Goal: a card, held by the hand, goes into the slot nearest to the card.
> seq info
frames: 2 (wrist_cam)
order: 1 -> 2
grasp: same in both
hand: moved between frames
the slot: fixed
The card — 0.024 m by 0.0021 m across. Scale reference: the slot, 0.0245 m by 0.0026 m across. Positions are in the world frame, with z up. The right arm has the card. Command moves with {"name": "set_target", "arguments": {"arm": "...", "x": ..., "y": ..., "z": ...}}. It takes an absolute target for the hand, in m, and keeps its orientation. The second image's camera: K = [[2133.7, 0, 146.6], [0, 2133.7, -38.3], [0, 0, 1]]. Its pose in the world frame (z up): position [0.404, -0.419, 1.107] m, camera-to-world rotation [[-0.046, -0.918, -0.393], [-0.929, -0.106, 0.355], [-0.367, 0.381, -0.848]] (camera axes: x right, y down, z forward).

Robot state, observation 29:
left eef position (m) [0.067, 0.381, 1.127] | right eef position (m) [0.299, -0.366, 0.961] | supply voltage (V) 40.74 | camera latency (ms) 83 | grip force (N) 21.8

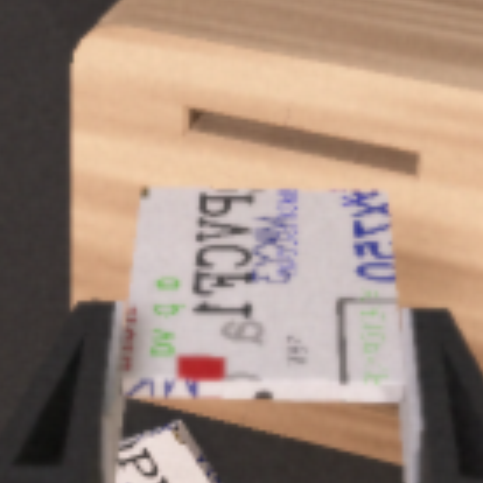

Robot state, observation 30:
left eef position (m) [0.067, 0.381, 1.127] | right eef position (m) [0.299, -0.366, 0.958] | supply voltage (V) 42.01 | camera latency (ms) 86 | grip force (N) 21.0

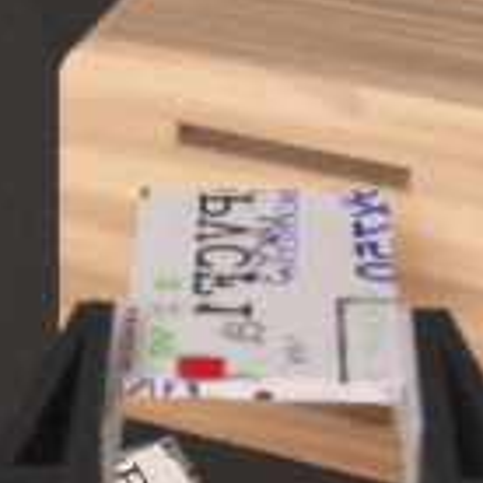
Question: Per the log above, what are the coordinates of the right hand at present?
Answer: [0.299, -0.366, 0.958]
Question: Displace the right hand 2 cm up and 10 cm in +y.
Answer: {"name": "set_target", "arguments": {"arm": "right", "x": 0.299, "y": -0.266, "z": 0.978}}
